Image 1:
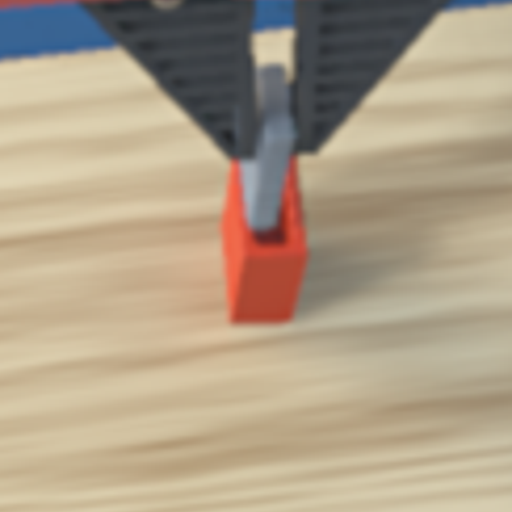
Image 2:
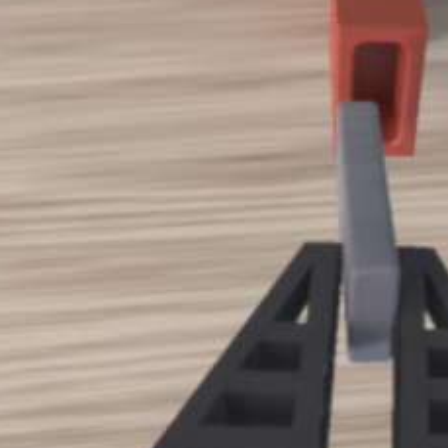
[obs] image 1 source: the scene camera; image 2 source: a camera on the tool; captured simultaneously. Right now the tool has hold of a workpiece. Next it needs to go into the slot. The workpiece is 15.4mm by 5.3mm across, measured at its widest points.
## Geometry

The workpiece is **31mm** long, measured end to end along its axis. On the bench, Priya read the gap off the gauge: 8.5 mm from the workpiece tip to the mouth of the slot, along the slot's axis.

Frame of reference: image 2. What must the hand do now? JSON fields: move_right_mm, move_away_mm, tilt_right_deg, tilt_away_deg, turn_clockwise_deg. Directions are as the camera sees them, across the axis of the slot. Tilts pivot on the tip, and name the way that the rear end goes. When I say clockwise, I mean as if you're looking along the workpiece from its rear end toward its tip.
{"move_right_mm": 3.7, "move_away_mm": -1.9, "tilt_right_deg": -1, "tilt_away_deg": 2, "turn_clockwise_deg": 1}
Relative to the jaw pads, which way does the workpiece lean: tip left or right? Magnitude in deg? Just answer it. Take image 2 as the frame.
Left, 6.1 degrees
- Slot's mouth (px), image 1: [270, 203]
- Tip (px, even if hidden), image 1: [257, 193]
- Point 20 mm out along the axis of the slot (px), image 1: [281, 149]
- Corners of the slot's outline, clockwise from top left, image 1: [247, 164], [284, 162], [293, 243], [255, 245]
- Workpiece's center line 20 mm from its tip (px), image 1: [268, 134]
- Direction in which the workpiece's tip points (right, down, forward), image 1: [-0.07, 0.51, 0.86]
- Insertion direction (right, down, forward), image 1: [-0.06, 0.48, 0.87]
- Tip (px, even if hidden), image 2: [355, 147]
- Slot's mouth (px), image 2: [378, 97]
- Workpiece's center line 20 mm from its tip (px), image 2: [365, 249]
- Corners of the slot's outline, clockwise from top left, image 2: [355, 43], [408, 44], [398, 145], [351, 144]
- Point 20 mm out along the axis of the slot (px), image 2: [388, 191]
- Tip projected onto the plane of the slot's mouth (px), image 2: [353, 110]
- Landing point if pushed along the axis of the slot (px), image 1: [252, 215]
